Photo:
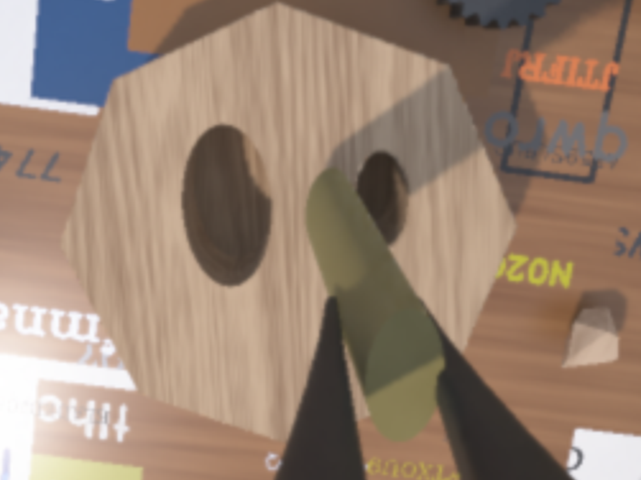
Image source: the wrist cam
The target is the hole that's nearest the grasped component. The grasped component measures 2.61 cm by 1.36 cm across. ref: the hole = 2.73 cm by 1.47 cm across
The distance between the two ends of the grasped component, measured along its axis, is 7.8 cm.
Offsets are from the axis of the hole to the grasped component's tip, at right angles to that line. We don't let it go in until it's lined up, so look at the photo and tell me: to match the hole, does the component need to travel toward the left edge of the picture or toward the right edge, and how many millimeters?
Toward the right edge, 14.8 mm

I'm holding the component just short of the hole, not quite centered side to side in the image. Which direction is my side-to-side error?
Leftward.

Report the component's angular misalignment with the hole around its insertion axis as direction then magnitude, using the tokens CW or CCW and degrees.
CW 3

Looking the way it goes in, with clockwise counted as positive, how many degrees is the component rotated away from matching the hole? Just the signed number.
+3

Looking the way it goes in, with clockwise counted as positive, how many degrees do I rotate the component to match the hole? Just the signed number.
-3

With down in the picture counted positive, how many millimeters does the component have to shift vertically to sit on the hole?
-2.0 mm

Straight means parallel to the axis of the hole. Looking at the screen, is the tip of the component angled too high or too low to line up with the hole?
Too high

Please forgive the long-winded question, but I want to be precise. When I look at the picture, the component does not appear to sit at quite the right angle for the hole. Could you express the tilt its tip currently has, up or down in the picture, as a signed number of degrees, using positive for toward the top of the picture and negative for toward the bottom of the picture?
+8°

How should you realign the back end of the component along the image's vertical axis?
Tilt it up

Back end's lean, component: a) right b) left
a

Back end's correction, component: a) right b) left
b

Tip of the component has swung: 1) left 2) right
1
